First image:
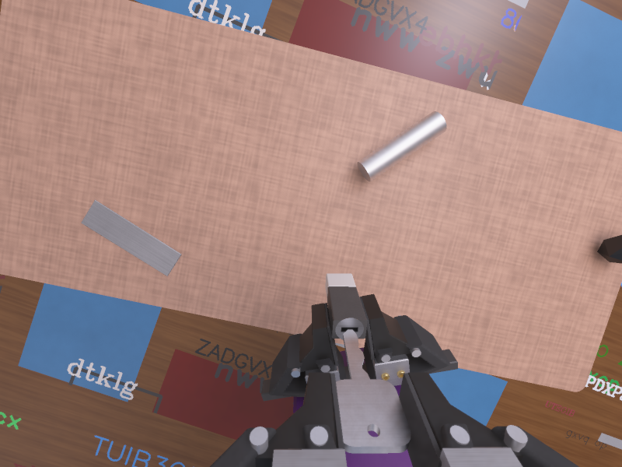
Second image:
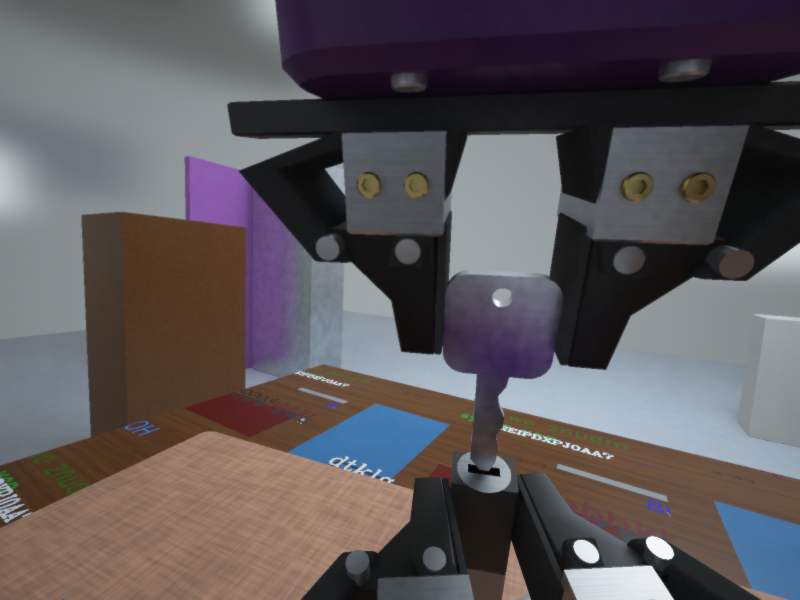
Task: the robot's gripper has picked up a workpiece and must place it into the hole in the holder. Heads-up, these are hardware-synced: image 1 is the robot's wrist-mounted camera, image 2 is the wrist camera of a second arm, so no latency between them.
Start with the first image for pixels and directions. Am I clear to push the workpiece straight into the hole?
Yes. It's lined up and straight, so guide it straight in.
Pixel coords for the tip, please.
[349, 331]
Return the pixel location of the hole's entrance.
[349, 329]
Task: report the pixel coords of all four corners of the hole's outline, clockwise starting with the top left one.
[341, 327], [358, 327], [357, 332], [340, 331]
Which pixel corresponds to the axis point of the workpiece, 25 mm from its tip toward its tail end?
[360, 376]
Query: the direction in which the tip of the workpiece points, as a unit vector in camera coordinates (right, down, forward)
[-0.03, -0.36, 0.93]
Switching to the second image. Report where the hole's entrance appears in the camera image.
[483, 470]
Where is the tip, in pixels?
[484, 466]
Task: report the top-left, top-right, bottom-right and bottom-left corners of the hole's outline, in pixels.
[467, 463], [499, 468], [500, 477], [467, 472]
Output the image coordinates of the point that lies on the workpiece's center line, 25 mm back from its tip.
[492, 381]
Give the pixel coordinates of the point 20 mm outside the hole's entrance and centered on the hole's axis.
[490, 404]
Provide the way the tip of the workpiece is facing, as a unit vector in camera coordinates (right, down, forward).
[0.00, 0.93, 0.36]
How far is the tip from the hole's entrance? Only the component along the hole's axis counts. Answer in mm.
1 mm
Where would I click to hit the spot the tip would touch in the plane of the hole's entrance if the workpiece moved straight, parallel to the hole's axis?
[483, 470]
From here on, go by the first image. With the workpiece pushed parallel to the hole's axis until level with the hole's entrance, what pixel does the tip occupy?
[349, 329]
